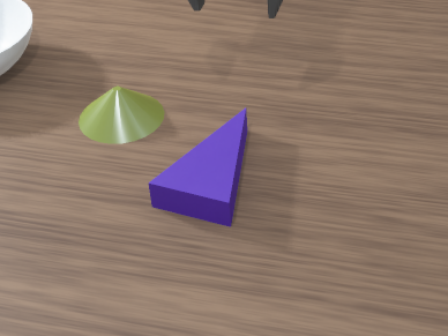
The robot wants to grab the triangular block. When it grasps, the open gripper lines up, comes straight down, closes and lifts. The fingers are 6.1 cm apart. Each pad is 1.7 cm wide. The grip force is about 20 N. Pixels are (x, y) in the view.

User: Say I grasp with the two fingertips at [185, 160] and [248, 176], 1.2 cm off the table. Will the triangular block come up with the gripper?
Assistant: Yes.
